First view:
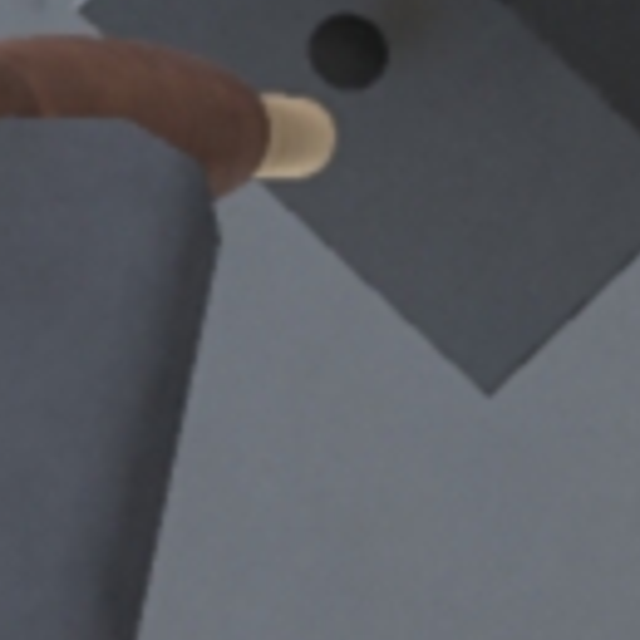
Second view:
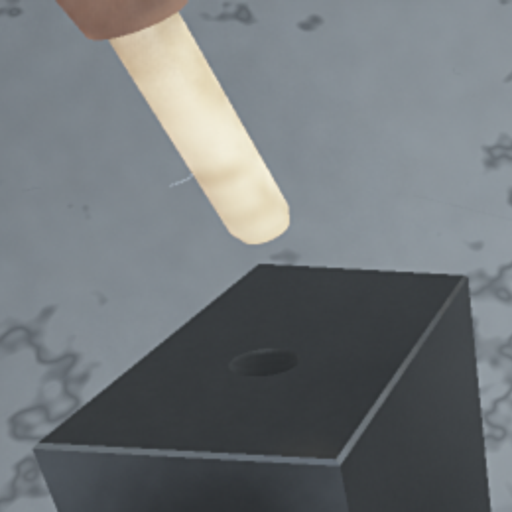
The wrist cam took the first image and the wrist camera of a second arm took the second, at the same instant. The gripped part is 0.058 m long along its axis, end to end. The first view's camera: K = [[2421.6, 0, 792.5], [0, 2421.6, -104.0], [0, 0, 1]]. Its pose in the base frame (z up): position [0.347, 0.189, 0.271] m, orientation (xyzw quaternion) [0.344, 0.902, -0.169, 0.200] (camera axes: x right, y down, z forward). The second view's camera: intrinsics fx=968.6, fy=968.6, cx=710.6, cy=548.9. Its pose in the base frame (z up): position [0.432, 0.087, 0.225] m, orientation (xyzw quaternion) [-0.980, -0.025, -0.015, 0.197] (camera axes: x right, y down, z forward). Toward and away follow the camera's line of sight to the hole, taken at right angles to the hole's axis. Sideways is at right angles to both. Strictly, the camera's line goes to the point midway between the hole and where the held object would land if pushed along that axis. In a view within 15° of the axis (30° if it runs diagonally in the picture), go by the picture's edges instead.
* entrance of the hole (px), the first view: (348, 52)
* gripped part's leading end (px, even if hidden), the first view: (302, 137)
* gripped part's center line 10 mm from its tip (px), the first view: (234, 134)
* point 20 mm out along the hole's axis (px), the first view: (227, 177)
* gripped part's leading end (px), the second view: (265, 230)
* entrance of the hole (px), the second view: (264, 362)
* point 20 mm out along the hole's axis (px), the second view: (188, 34)
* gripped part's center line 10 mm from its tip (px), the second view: (172, 74)
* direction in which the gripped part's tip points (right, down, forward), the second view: [0.19, 0.64, 0.75]
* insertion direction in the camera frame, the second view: [-0.05, 0.82, 0.57]
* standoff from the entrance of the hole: 8.6 mm
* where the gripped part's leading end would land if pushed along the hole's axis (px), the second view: (292, 355)
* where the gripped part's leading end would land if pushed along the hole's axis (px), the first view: (349, 86)

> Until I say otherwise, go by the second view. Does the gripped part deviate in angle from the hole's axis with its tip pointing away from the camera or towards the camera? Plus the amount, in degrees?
8° away

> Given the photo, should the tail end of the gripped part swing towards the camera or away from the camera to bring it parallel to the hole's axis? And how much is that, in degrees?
8° away

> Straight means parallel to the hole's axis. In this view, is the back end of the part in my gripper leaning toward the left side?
Yes

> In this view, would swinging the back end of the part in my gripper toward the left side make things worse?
Yes
